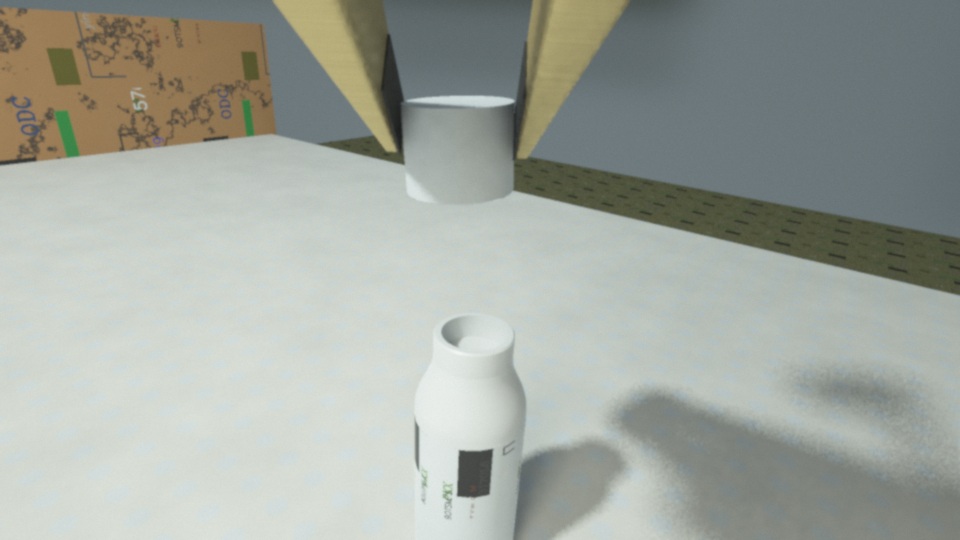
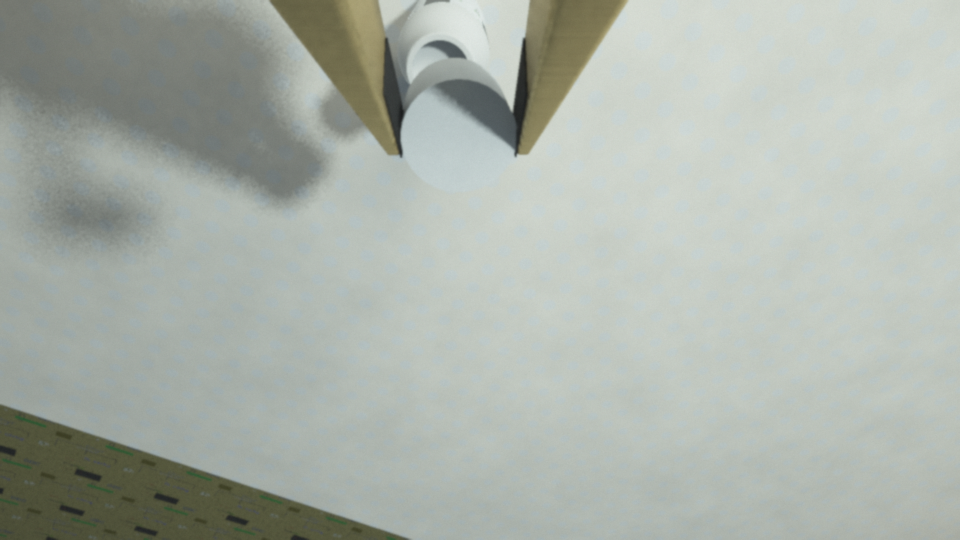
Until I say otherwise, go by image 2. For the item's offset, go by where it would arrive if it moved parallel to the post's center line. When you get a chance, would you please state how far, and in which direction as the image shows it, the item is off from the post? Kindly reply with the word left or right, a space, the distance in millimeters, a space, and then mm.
right 7.1 mm

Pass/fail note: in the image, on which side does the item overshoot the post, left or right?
Right

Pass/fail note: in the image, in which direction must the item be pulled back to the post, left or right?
Left

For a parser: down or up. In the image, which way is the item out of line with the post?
down

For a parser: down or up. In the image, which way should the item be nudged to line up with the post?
up

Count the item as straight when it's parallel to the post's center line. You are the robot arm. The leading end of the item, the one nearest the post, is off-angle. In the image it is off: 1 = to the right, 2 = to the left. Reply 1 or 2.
2

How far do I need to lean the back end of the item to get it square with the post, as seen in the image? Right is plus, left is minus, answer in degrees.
-4°
